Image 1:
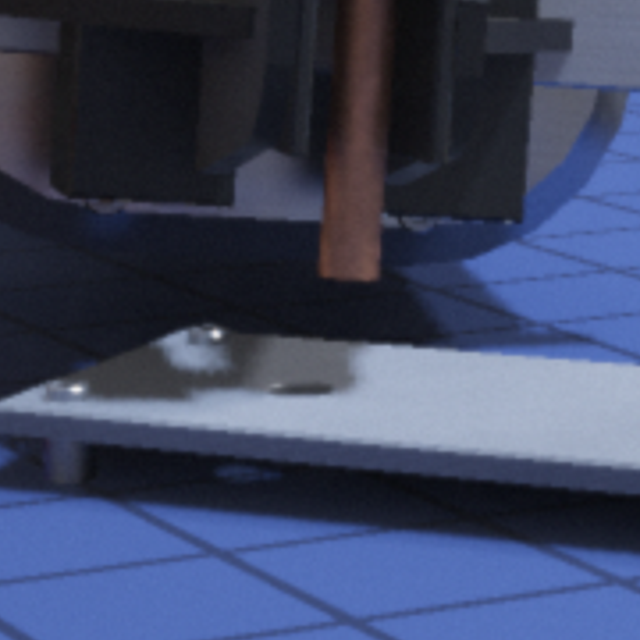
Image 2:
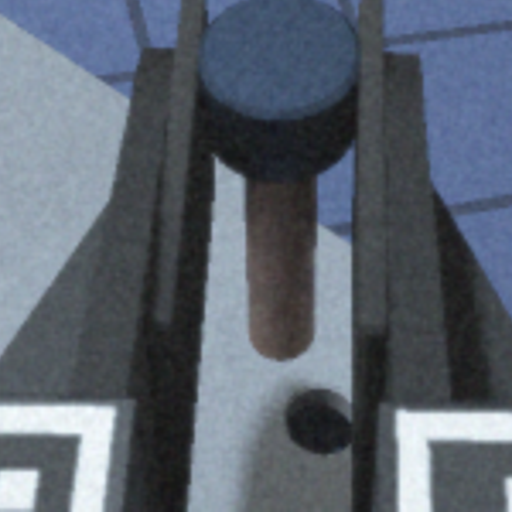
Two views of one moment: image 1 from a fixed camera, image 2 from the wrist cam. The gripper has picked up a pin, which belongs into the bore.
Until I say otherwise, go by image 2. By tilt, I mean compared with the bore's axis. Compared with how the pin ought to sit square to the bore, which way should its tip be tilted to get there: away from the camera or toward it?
Toward it

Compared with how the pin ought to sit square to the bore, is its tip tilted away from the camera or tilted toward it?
Away from the camera

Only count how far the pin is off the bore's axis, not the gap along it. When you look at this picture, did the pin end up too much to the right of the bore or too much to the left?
left

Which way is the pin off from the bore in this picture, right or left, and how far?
Left, 4.7 mm

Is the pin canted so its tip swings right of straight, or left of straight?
Right
